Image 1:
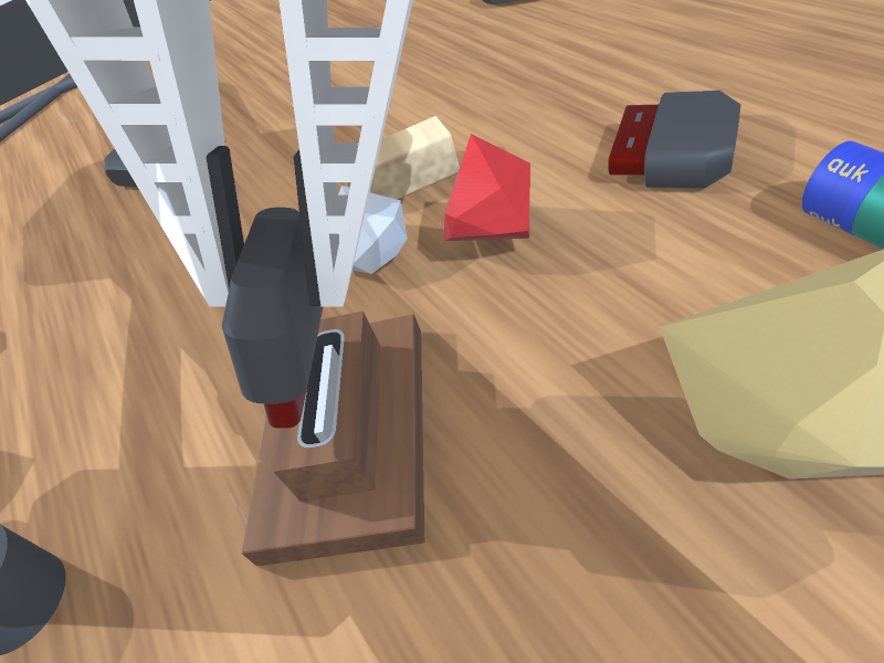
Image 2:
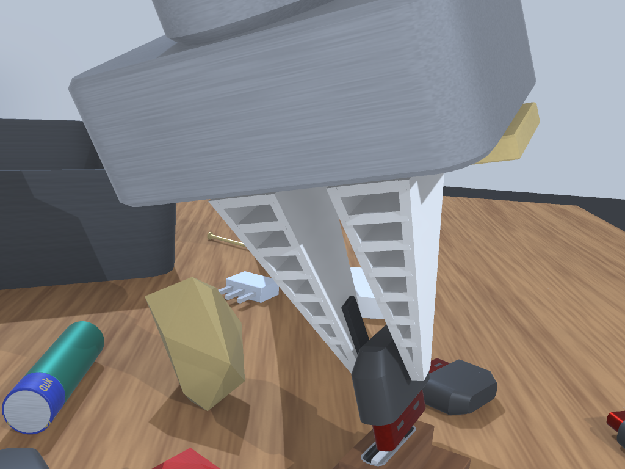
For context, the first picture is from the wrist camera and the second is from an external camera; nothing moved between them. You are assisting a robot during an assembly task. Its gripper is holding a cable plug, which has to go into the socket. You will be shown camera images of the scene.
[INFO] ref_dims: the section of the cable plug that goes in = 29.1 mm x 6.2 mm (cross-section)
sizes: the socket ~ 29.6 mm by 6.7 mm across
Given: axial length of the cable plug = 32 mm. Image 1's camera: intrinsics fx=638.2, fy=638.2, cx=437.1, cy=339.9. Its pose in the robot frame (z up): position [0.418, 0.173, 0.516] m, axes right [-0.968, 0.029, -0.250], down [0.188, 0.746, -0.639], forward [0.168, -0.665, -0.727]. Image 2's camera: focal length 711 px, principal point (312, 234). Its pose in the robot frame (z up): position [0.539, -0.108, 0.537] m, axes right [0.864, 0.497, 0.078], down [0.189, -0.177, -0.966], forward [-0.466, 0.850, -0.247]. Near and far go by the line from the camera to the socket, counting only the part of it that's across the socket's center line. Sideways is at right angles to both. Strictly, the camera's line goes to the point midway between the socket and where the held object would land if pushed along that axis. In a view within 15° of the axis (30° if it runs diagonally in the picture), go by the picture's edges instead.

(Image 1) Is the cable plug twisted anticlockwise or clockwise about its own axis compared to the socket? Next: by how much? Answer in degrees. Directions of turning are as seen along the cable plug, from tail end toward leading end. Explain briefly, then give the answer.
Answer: Across its leading end, its midline runs from (279, 374) to (310, 374)
Matched to the socket, that would run from (279, 374) to (310, 373)
So it's rolled about 1° clockwise
Answer: clockwise, 1 degree
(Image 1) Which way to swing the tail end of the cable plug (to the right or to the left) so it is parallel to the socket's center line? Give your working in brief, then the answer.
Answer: Leading end at (295, 374)
30 mm back along its center line: (269, 252)
If it were straight, that would be at (222, 268)
The difference has a component of 47.8 px to the right
At about 5.9 px/mm, that's 47.8 / 5.9 = 8.1 mm
Its tail end leans asin(8.1 / 30) = 16° that way, so its leading end points to the left
Answer: left
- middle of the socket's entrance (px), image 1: (322, 384)
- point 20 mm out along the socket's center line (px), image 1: (281, 322)
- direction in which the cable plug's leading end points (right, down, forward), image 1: [0.00, 0.74, 0.68]
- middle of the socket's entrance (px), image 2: (389, 442)
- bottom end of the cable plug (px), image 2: (402, 427)
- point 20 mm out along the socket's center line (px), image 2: (396, 386)
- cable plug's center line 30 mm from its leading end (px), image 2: (386, 341)
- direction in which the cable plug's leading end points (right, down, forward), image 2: [0.20, 0.96, 0.20]
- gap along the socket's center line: 6.0 mm
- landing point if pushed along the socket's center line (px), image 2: (400, 444)
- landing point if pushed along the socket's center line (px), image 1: (306, 390)
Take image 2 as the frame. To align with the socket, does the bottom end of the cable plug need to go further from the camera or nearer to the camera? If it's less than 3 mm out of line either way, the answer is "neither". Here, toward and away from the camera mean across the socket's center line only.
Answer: neither
